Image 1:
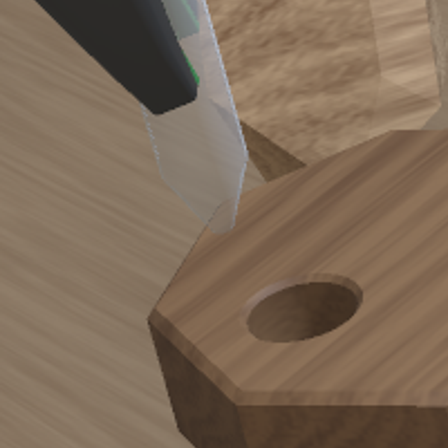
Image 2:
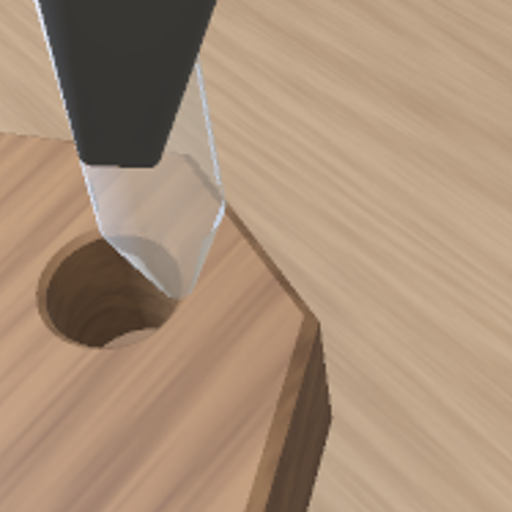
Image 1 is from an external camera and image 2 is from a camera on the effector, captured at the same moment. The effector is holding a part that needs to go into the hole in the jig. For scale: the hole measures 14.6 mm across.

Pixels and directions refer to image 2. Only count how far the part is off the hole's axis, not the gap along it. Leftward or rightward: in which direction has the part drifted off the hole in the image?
Rightward
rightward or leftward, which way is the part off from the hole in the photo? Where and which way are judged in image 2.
rightward
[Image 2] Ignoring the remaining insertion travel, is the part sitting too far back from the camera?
No.
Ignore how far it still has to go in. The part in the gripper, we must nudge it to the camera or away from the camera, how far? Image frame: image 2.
Away from the camera, 10.1 mm.
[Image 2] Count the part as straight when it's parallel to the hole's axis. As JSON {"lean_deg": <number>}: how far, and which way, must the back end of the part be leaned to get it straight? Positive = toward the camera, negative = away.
{"lean_deg": 4}
